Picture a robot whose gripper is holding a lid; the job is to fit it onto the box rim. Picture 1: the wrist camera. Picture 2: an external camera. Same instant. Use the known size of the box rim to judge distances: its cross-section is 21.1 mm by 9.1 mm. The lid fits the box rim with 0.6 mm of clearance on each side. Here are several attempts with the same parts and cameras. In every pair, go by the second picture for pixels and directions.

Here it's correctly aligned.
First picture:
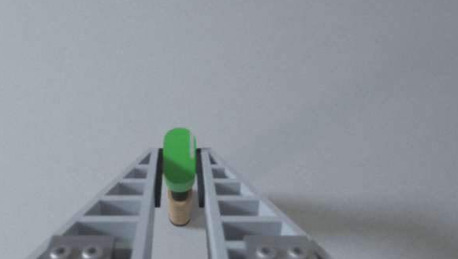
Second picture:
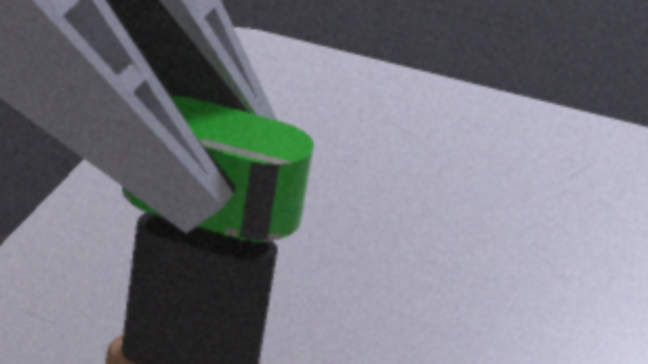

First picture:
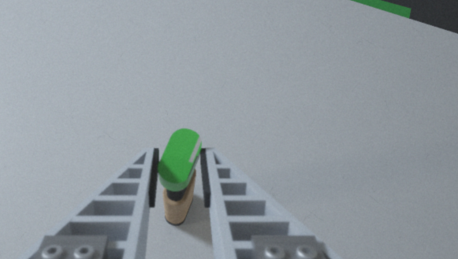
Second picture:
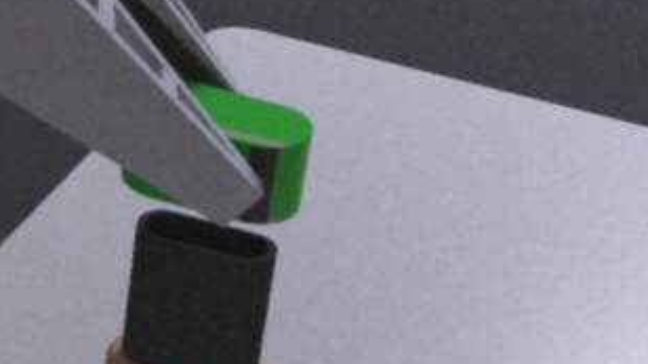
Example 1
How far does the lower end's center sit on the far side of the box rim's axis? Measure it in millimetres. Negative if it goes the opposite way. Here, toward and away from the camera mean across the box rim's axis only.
+0.2

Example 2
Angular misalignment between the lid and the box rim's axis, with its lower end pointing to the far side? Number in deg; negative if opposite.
+1

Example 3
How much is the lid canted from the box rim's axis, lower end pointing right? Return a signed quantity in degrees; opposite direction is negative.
0

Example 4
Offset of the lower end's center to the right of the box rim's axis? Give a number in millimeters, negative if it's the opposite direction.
-0.4

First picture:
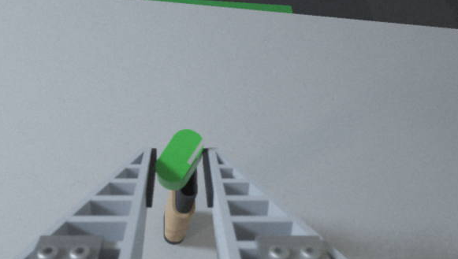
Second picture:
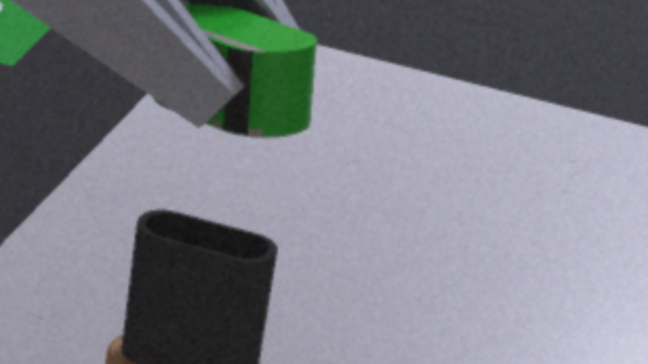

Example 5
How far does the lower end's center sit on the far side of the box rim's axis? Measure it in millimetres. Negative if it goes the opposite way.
+6.3

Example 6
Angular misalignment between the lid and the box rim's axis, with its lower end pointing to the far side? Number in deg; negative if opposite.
-8

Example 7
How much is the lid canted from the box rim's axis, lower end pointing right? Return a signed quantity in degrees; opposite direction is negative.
+5

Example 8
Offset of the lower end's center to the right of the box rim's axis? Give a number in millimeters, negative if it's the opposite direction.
+0.8

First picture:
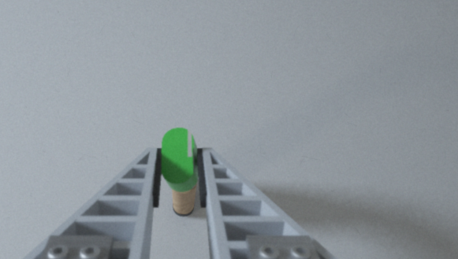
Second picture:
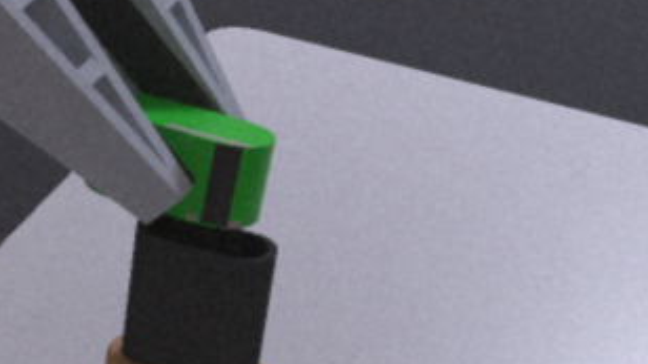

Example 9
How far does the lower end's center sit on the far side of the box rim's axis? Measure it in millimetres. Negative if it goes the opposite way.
+2.8

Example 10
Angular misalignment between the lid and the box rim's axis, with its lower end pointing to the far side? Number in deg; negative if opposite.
-10

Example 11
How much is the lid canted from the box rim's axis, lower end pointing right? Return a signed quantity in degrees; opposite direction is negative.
-3

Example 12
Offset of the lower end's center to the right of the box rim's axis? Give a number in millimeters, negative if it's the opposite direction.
-5.9
